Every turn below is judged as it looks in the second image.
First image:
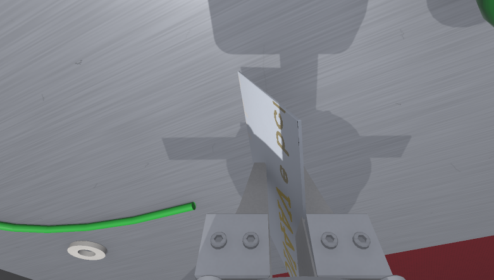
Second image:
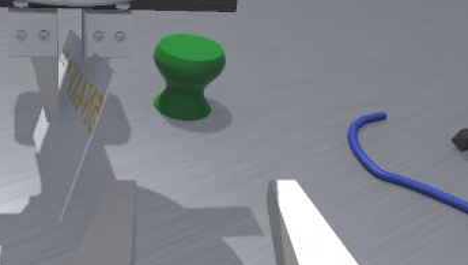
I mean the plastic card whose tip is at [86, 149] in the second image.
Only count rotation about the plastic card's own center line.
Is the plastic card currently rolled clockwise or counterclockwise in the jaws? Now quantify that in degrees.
Clockwise, 19°

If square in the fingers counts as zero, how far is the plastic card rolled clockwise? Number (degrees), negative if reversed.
19
